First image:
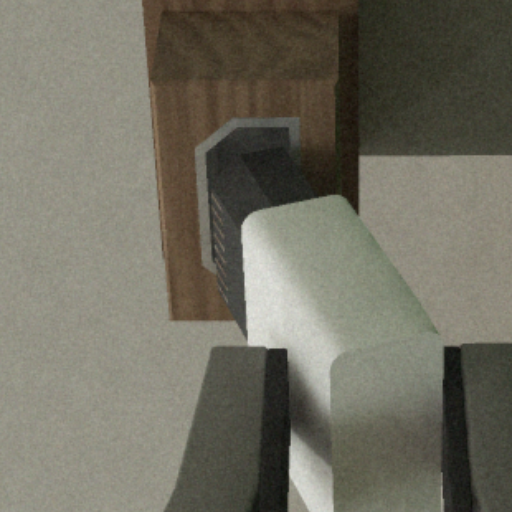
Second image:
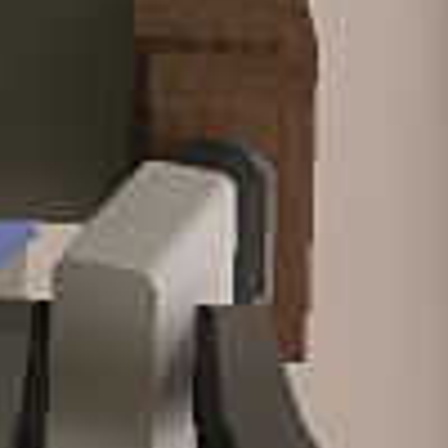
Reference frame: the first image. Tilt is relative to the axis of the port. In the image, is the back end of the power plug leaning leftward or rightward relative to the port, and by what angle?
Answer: Rightward, 20°
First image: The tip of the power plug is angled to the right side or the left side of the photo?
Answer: It is angled to the left side.
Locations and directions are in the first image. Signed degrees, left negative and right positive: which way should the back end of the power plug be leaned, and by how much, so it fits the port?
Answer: -20°
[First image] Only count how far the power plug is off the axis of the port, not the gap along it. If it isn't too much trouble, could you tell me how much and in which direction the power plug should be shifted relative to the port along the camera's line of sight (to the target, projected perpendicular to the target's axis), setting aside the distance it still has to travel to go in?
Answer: 1.7 mm toward the camera
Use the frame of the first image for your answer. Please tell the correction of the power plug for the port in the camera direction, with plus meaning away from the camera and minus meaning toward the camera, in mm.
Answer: -1.7 mm
